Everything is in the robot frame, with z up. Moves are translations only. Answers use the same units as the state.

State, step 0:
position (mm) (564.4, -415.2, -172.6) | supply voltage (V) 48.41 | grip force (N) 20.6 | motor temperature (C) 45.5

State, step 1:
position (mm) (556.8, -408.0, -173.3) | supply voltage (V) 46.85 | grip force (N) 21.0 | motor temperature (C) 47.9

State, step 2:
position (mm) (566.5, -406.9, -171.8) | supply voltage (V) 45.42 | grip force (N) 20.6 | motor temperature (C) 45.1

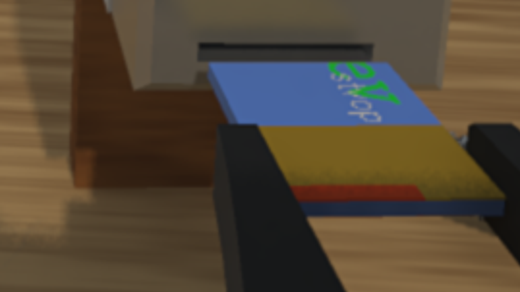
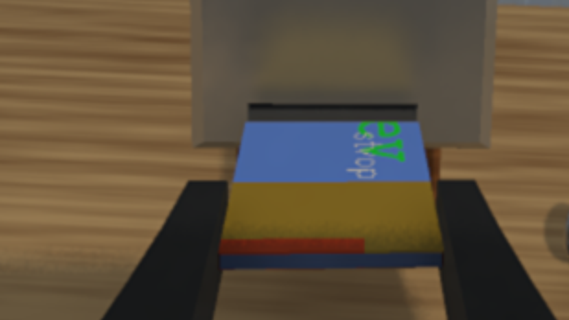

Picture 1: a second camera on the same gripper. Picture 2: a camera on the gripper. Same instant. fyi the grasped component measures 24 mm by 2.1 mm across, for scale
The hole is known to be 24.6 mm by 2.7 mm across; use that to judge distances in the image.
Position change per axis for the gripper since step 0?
(2.1, 8.3, 0.8)
